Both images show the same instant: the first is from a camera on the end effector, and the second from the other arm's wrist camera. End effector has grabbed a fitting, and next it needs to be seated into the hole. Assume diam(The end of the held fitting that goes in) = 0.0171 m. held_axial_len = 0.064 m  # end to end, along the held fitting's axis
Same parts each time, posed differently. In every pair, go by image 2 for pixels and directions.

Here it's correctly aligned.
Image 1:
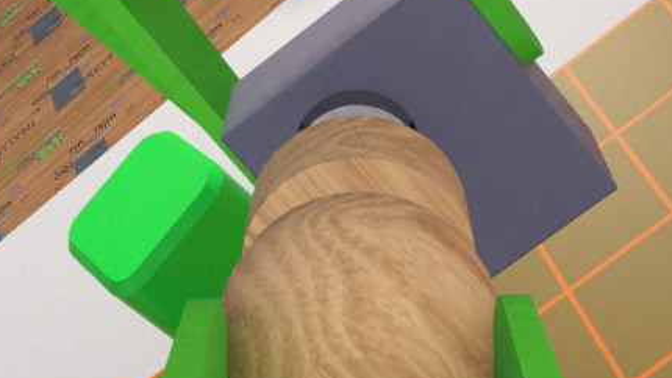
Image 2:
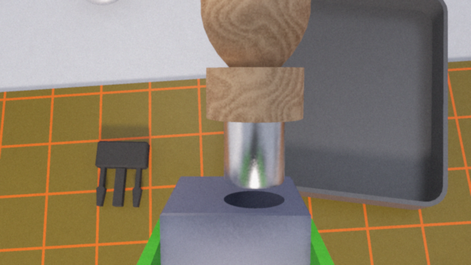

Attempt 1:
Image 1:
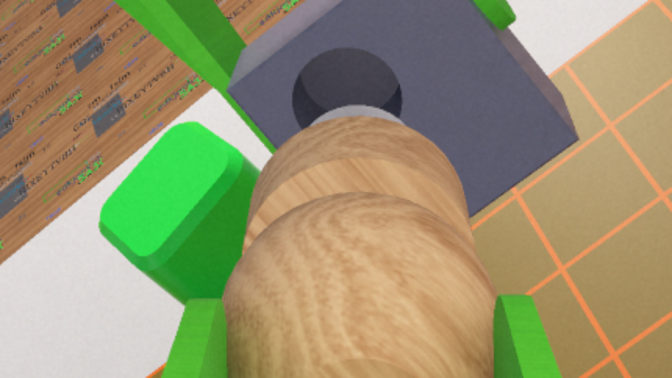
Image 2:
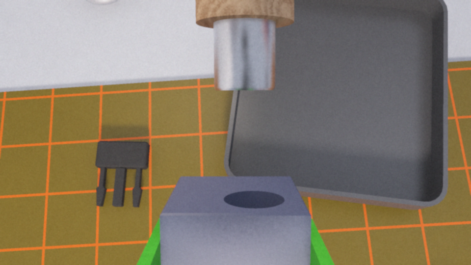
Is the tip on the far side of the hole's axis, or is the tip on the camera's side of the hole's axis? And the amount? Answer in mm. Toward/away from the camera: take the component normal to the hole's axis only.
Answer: far side, 1 mm
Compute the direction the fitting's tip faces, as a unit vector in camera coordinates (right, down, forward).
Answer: [0.01, 1.00, 0.10]

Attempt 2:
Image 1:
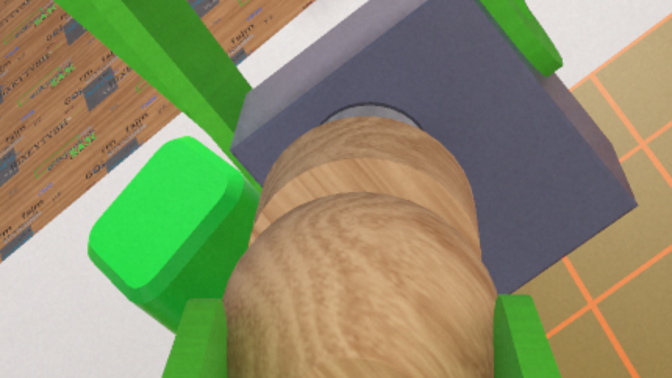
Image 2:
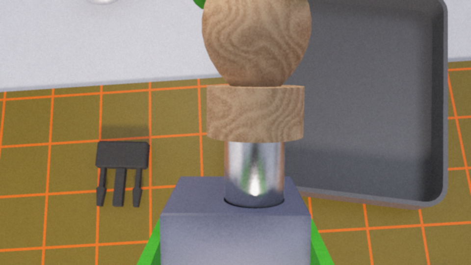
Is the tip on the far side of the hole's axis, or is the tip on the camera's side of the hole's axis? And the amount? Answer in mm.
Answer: 0 mm
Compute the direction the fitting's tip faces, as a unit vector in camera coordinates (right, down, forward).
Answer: [-0.01, 0.99, 0.14]

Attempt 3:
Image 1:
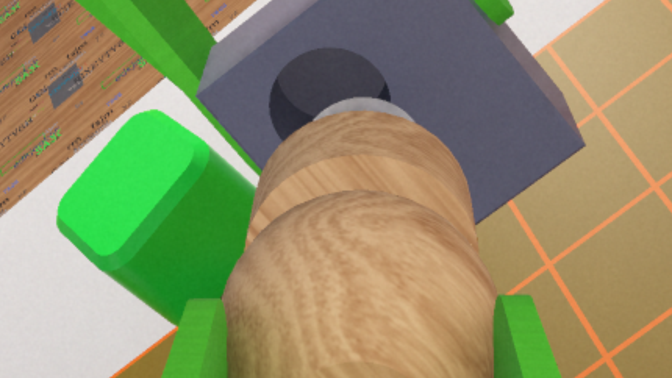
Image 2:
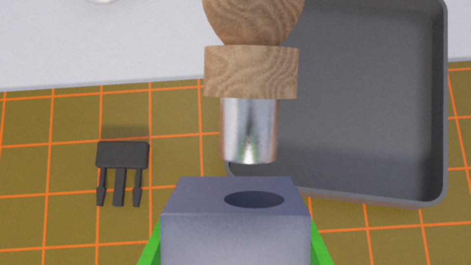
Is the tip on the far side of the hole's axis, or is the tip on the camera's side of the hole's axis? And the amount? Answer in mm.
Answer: far side, 5 mm
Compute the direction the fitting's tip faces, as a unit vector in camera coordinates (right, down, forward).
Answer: [-0.03, 0.99, 0.13]

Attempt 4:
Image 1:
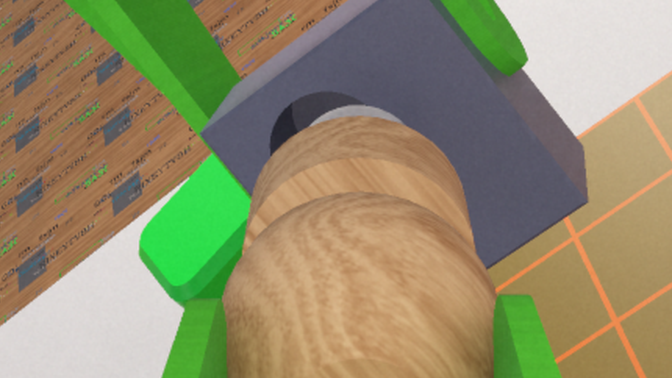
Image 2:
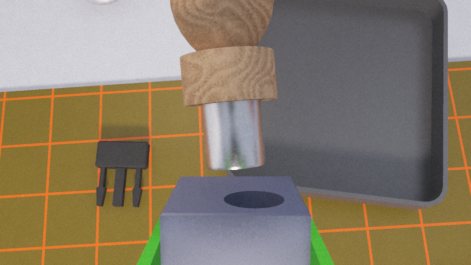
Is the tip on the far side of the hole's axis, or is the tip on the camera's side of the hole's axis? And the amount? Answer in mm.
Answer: far side, 2 mm
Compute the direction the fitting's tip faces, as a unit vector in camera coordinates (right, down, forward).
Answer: [0.09, 1.00, 0.03]
